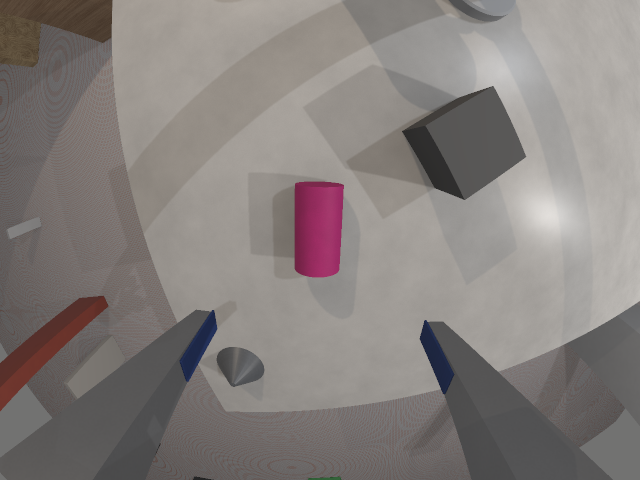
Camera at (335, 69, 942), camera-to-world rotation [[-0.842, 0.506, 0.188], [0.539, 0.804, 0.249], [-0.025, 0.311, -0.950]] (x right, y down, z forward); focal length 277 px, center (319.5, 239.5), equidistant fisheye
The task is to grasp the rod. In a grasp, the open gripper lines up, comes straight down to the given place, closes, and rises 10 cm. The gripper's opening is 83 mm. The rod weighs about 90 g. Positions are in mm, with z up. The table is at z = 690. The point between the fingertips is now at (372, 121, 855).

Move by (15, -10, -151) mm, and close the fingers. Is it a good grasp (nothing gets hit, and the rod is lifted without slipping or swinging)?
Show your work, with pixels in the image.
Open fingertips: (258, 223) and (349, 227)
Their height above the table: 13 mm
Way in: clear.
The fingers overlap it by 28 mm from their tips.
Width at the pads: 40 mm
Once gripped, the pads press on it head-on.
Weight: about 90 g
Center of mass: (318, 227), 1 mm horizontally from the middle of where it's gripped
The pads can hold that.
Answer: Yes.

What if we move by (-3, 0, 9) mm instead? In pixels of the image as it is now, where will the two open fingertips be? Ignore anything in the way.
(212, 330) and (435, 340)

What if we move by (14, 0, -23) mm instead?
(212, 305) and (381, 316)
